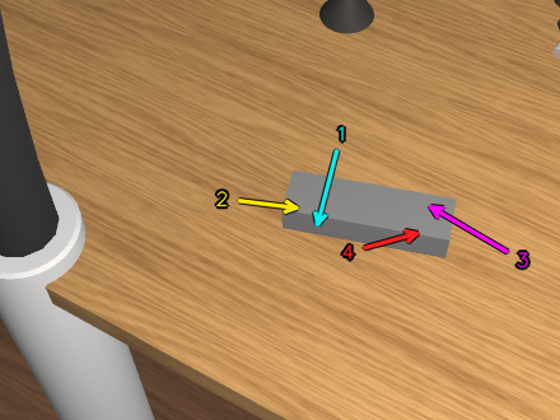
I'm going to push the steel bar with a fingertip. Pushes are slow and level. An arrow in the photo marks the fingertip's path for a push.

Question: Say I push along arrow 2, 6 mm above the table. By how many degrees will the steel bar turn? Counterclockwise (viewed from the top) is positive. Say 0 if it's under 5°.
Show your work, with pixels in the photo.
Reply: The push goes from (239, 200) to (296, 207).
In the photo, it goes mostly right.
The center of mass is at (368, 213). Projected to the push's height, it's at (367, 218).
The push's line passes through the center of mass.
Pushing right, through the center of mass, slides it with almost no turn.
Answer: 0
